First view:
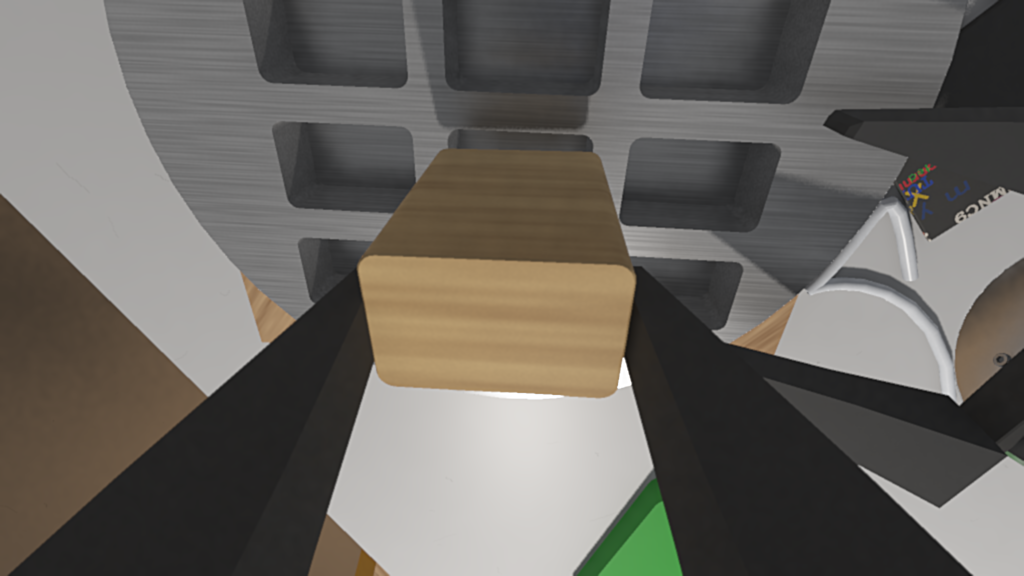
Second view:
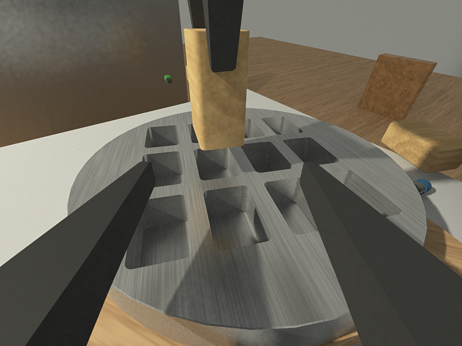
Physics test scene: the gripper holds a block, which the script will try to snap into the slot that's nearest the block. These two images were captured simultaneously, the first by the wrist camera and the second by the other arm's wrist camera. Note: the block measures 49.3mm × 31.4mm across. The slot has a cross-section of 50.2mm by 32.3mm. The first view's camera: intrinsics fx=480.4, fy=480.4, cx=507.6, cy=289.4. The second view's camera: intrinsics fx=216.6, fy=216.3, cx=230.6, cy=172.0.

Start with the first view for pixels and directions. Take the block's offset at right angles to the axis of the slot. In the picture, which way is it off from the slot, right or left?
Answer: right
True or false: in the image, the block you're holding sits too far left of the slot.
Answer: False
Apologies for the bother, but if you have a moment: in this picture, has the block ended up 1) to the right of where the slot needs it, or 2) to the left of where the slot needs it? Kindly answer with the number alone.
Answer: 1
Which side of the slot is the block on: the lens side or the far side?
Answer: the lens side
